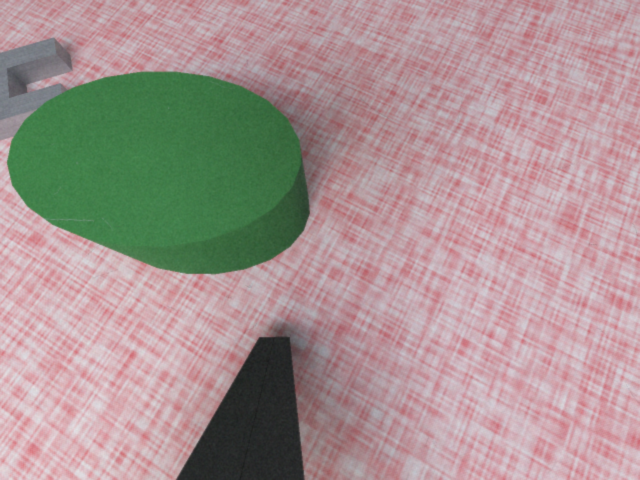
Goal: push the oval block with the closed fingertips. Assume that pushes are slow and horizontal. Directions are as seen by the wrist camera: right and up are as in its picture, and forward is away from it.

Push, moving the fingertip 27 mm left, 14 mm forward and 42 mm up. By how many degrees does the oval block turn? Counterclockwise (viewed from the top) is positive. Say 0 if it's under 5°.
0
